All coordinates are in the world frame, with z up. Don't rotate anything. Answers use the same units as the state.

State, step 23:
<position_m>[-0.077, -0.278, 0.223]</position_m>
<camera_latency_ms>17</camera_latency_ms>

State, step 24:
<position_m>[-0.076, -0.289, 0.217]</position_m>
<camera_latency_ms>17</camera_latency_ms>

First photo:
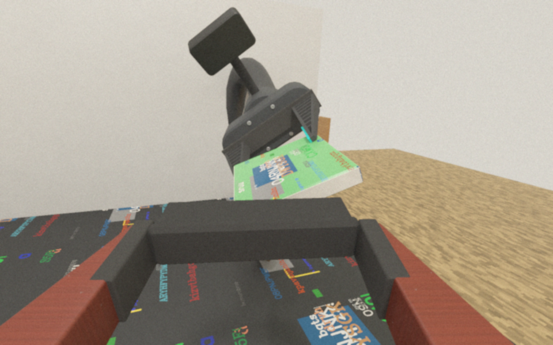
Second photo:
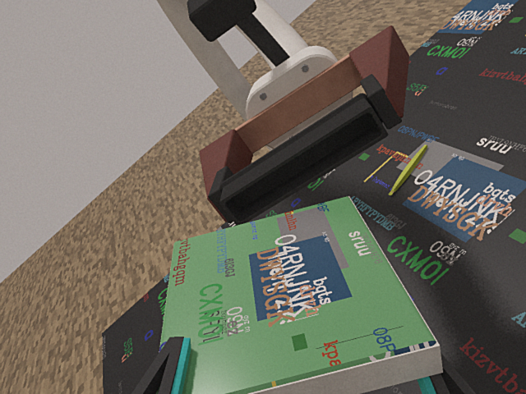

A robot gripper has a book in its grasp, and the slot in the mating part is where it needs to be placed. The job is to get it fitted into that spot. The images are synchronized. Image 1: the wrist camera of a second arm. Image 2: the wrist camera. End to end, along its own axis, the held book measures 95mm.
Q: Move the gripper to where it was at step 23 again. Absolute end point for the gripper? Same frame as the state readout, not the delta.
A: [-0.077, -0.278, 0.223]
